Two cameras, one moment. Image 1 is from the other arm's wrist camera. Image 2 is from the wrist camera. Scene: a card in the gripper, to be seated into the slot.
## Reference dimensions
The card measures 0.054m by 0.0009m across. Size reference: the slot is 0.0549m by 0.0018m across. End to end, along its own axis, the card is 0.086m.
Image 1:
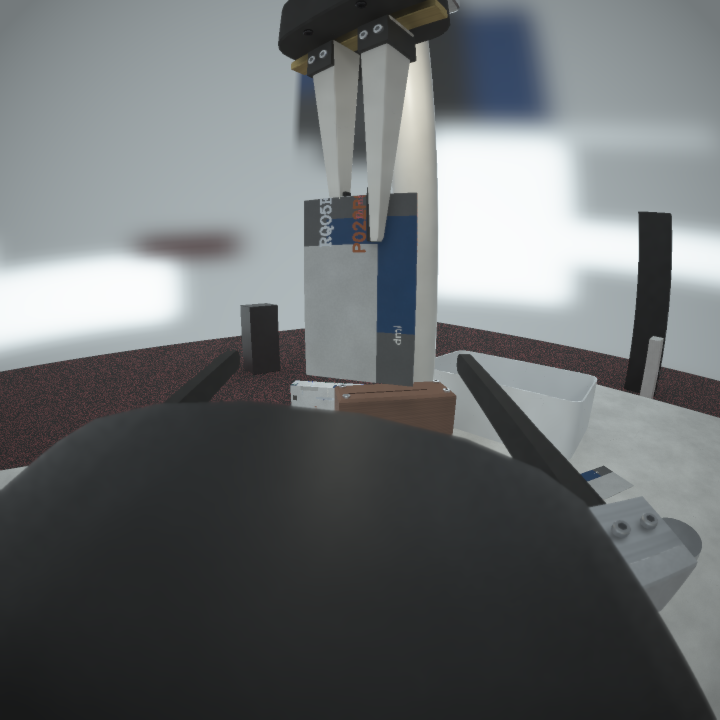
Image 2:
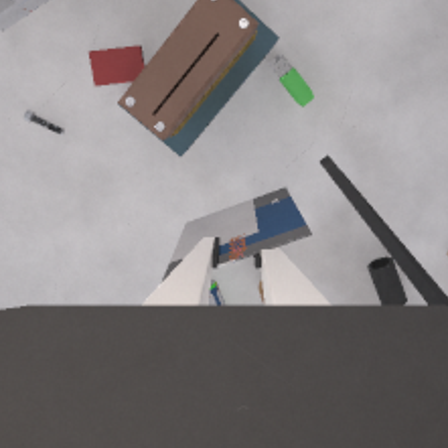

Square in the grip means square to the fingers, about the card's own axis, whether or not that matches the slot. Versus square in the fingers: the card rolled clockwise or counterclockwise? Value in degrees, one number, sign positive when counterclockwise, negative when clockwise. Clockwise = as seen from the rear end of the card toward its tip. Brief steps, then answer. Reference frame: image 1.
Across its tip, its midline runs from [309, 375] to [409, 386]
Square in the fingers, that would run from [319, 370] to [402, 391]
So it's rolled about 20° counterclockwise
Final answer: +20
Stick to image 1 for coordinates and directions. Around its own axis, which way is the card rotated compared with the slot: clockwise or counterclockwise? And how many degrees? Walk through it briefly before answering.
Across its tip, its midline runs from [309, 375] to [409, 386]
Matched to the slot, that would run from [302, 382] to [408, 378]
So it's rolled about 29° clockwise
Final answer: Clockwise, 29°
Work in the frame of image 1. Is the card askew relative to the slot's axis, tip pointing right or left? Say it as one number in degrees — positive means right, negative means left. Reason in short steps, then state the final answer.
Tip at [357, 380]
50 mm back along its center line: [357, 273]
If it were straight, that would be at [357, 273]
The difference has a component of 0.0 px left
At about 2.22 px/mm, that's 0.0 / 2.22 = 0.0 mm
Its rear end leans asin(0.0 / 50) = 0° that way
Final answer: 0
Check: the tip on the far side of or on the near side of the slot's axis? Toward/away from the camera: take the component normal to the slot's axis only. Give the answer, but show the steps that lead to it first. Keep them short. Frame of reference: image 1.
Tip at [357, 380], slot at [388, 391]
Gap along the axis ≈ 28.7 mm
Pushed straight in, it lands at [356, 435]
Its miss has a component of 43.2 px to the near side
Scale that way ≈ 0.63 px/mm
Offset = 43.2 / 0.63 = 68.6 mm
Final answer: Near side
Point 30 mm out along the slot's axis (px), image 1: [389, 348]
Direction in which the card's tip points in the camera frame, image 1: [0.00, 0.97, 0.24]
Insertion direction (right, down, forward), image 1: [0.00, 0.97, 0.24]
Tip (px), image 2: [235, 205]
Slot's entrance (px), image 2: [185, 75]
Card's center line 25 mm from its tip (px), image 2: [235, 217]
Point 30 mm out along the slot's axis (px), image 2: [178, 71]
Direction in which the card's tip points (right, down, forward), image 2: [0.00, -0.25, 0.97]
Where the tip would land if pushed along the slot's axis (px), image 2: [235, 194]
